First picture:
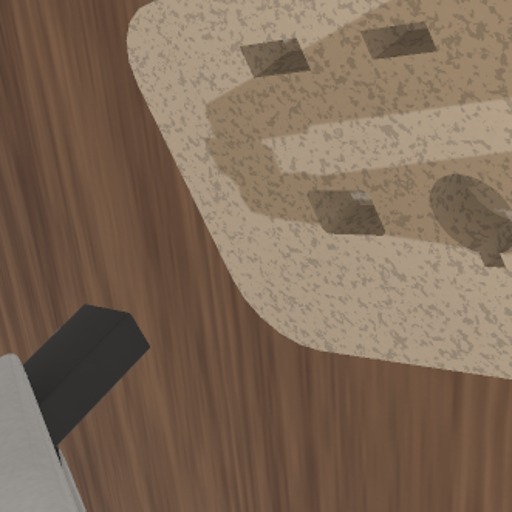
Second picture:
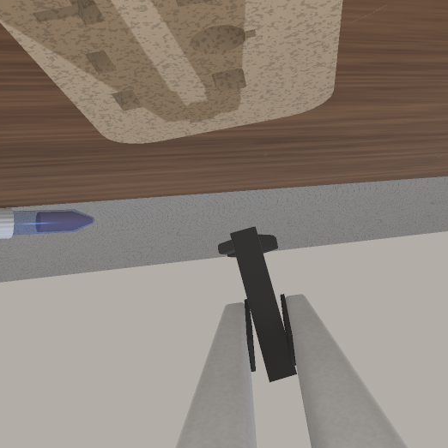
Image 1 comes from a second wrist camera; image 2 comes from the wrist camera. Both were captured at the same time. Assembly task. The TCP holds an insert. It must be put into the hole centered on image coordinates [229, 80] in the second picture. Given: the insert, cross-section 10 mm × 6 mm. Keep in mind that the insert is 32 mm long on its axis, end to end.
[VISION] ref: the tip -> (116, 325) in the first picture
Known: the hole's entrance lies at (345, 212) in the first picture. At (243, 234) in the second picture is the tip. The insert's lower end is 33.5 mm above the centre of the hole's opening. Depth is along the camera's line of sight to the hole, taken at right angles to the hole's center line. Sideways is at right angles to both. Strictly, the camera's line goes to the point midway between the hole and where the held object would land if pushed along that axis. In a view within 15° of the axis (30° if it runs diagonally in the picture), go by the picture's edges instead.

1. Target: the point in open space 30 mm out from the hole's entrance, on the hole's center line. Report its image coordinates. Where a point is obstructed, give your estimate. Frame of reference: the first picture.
(202, 341)

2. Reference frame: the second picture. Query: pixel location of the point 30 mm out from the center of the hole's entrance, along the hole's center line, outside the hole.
(252, 205)

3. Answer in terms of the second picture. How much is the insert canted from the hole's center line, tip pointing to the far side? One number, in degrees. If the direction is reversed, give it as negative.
0

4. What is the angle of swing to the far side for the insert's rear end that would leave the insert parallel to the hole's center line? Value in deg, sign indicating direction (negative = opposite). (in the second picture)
0

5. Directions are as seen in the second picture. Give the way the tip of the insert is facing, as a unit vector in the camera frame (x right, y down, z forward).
[-0.27, -0.91, 0.33]

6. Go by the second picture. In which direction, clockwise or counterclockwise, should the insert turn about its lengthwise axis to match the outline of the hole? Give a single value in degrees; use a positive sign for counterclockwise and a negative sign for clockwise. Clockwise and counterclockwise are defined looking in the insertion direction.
3

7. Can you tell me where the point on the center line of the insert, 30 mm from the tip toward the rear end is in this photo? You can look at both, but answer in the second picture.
(280, 367)

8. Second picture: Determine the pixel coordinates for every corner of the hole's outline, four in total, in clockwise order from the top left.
(211, 73), (242, 67), (246, 87), (217, 93)

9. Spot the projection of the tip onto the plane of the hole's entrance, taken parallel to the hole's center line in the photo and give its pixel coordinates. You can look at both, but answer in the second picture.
(220, 101)

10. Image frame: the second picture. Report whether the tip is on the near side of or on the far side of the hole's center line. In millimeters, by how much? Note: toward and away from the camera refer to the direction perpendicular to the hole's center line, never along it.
Far side, 11.3 mm

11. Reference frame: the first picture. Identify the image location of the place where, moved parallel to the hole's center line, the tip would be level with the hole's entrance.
(276, 190)

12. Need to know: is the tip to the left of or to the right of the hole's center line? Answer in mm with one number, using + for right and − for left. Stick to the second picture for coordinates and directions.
-3.0

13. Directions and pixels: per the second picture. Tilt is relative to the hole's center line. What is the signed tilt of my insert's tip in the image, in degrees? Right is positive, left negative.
-5°

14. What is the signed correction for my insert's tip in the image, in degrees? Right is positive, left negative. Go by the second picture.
5°
